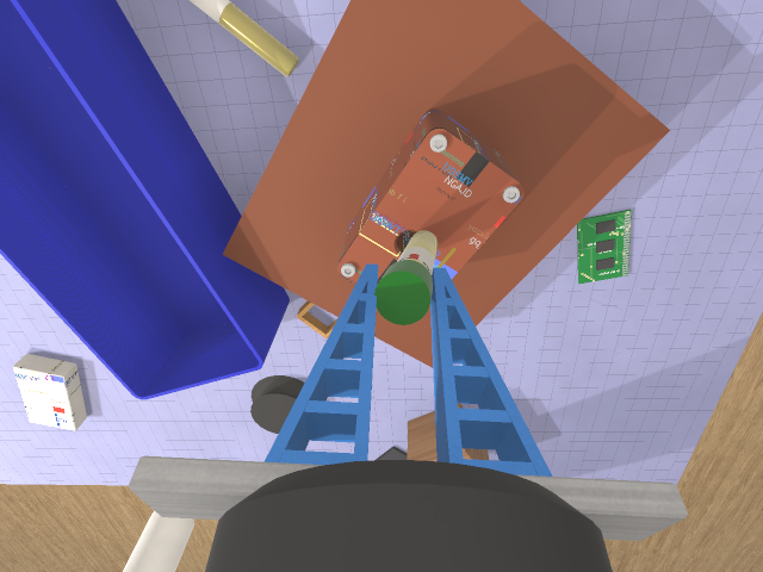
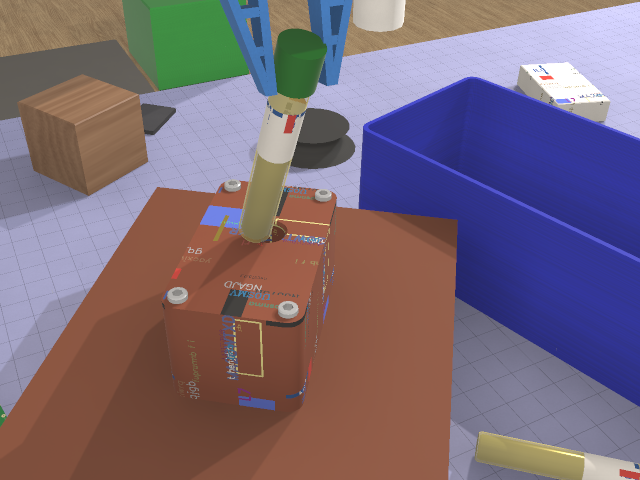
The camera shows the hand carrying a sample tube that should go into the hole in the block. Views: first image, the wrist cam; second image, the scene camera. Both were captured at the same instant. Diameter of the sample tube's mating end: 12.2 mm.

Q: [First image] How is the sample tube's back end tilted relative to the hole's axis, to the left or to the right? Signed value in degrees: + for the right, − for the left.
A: -5

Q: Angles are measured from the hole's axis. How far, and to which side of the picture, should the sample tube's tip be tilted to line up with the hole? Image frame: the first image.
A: 5° to the left

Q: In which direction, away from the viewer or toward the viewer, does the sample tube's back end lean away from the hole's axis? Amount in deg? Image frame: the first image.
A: toward, 17°

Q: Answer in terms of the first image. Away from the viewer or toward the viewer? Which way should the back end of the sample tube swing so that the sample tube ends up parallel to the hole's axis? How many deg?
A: away, 17°

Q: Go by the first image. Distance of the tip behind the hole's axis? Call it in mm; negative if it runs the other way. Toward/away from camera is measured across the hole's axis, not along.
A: -1
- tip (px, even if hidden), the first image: [424, 243]
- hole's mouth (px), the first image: [410, 244]
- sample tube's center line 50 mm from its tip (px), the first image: [413, 269]
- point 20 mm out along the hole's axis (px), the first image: [410, 266]
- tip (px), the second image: [254, 231]
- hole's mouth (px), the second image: [268, 231]
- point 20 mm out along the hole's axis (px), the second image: [266, 186]
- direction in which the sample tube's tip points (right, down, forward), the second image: [-0.23, 0.64, 0.74]
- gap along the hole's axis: 3 mm
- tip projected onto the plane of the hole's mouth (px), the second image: [254, 237]
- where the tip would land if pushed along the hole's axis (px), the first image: [423, 241]
